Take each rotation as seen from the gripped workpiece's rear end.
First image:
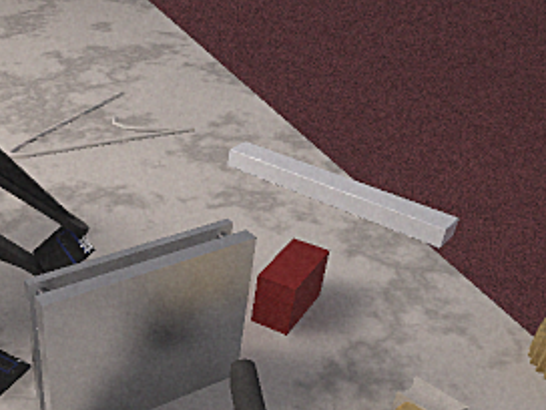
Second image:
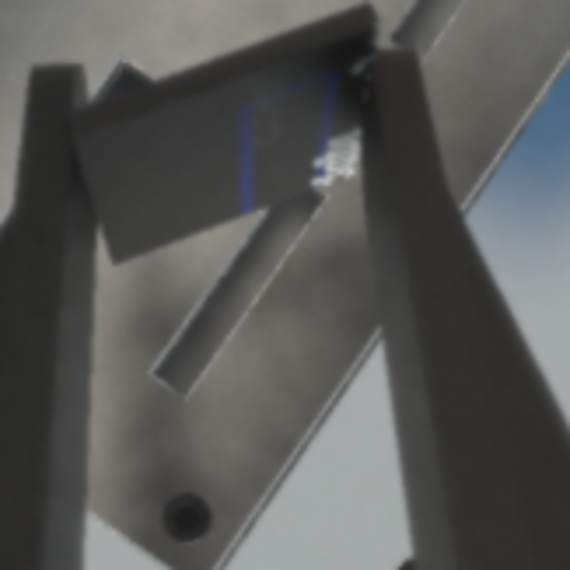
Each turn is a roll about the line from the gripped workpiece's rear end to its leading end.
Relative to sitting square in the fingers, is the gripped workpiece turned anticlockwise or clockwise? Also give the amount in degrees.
Anticlockwise, 19°

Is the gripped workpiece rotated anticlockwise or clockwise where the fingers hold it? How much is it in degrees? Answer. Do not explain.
Anticlockwise, 19°
